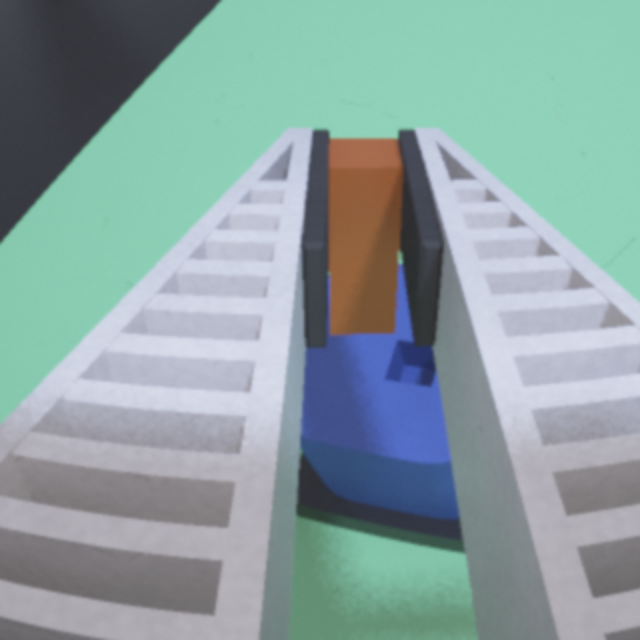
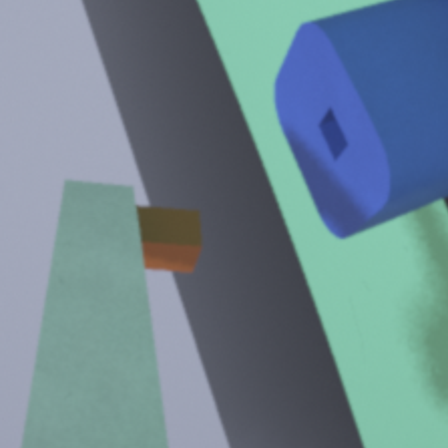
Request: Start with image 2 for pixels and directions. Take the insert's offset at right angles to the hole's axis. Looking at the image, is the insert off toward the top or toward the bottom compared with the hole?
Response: It's off toward the bottom of the image.

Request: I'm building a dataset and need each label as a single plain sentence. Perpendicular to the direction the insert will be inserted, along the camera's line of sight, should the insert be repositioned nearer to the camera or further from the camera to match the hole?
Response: It should be repositioned further from the camera.

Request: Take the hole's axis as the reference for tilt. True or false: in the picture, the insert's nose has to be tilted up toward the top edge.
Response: True
